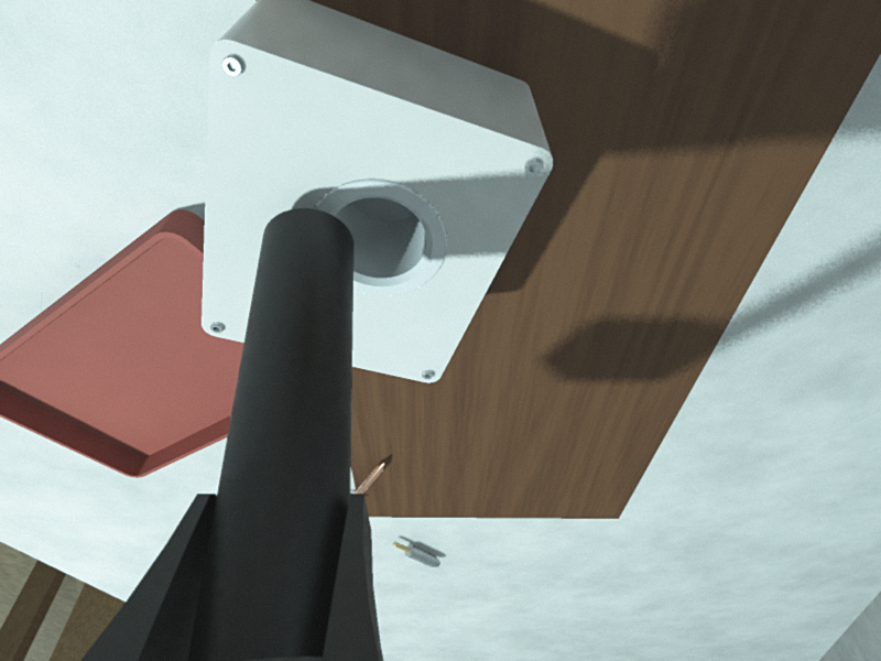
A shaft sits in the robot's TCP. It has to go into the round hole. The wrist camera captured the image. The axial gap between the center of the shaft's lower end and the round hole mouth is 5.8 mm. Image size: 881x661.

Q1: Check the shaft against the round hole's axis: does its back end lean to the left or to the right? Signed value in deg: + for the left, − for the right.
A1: -7
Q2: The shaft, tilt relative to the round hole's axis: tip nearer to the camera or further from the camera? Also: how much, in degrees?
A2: nearer, 5°
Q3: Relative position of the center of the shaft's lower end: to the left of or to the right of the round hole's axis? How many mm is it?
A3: left, 19.9 mm
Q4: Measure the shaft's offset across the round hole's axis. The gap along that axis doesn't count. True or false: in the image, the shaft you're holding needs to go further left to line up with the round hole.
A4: False
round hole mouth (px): (377, 244)
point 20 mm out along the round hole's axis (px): (371, 285)
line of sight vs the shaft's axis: 42°
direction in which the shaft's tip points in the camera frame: [-0.09, -0.78, 0.62]
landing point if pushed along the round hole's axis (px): (312, 232)
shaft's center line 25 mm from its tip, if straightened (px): (292, 299)
